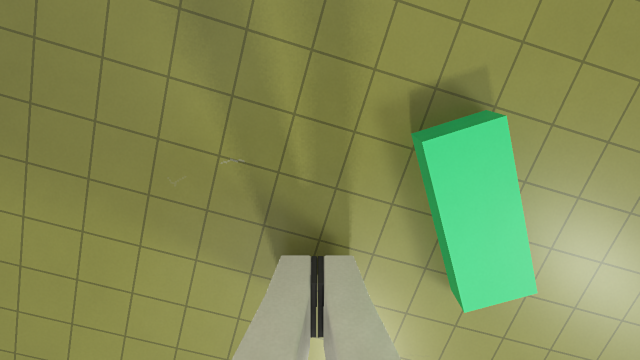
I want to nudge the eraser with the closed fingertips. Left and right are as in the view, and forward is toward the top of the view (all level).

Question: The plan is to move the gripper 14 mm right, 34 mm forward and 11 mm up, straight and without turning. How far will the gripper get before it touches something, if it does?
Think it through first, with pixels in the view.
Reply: Path of the gripper's tip: [317, 280] to [375, 185]
Height above the table: 6 mm to 17 mm
Nothing is in the way.
Answer: All the way
